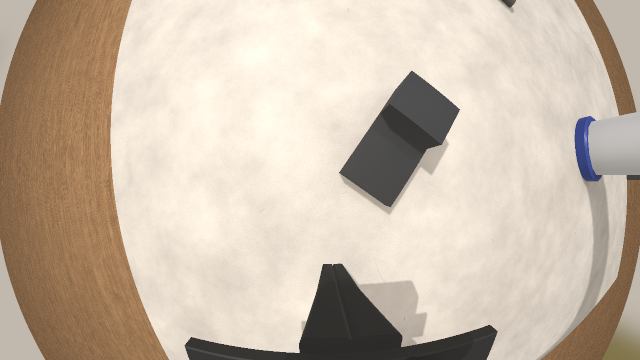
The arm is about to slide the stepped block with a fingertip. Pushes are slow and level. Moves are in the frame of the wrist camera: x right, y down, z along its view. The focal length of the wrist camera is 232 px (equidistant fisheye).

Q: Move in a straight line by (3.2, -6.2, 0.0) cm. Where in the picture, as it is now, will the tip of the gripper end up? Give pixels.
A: (380, 179)

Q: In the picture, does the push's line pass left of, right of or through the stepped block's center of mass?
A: Through it

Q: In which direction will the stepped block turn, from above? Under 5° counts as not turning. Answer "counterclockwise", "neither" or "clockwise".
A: neither
